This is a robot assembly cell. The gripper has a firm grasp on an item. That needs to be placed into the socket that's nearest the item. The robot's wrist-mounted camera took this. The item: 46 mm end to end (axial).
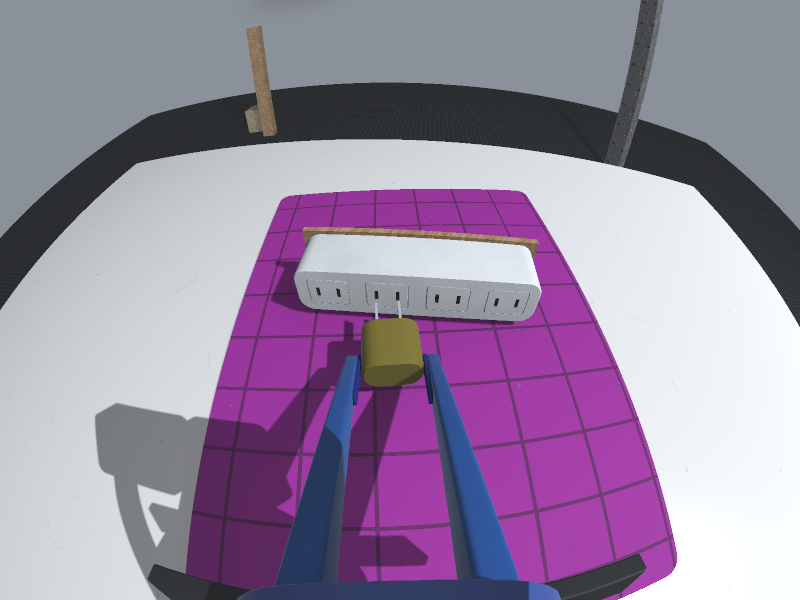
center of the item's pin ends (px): (387, 304)
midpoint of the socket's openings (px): (387, 295)
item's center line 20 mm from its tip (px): (389, 332)
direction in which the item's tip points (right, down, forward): [-0.08, -0.74, 0.67]
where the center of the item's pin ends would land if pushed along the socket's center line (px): (389, 293)
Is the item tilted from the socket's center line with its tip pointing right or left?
left
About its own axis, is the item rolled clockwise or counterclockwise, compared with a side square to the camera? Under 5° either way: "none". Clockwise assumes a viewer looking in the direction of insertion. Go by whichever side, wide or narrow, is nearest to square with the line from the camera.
none
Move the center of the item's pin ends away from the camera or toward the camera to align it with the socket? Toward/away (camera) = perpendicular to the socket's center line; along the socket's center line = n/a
away
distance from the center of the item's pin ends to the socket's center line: 2.5 mm
